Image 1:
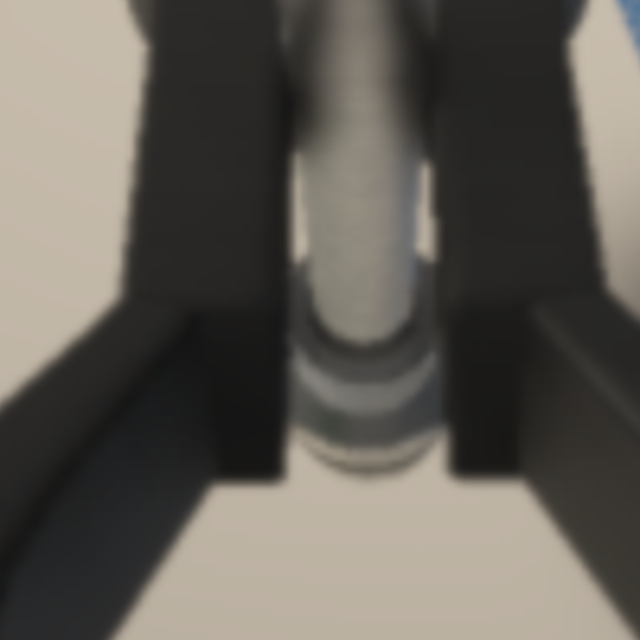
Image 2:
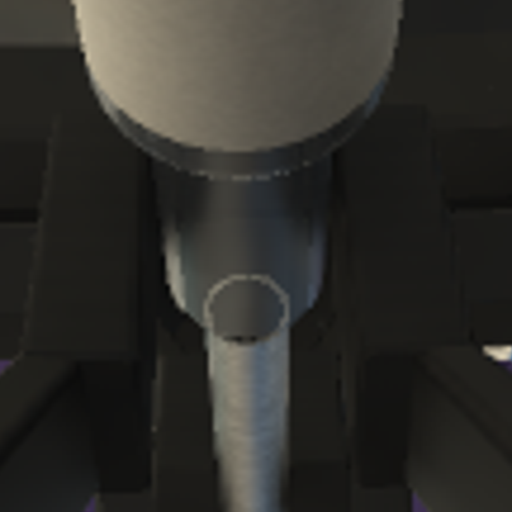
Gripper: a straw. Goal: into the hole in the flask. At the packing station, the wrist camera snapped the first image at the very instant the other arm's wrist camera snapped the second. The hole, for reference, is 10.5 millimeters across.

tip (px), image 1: [363, 293]
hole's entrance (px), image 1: [364, 306]
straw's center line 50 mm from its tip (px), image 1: [359, 108]
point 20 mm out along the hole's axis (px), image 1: [362, 274]
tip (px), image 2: [246, 309]
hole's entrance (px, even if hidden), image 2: [245, 269]
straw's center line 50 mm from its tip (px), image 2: [253, 493]
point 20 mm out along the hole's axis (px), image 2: [247, 347]
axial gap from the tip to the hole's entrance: 10.1 mm
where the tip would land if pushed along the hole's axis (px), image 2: [245, 267]
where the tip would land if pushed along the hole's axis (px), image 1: [364, 308]
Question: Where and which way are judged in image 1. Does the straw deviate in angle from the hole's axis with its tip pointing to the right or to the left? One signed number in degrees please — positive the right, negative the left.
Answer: 0
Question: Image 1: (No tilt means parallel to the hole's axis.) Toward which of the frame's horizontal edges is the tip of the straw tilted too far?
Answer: Toward the bottom edge
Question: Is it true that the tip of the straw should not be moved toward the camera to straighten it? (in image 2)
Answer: No
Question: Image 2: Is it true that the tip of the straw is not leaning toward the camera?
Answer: Yes
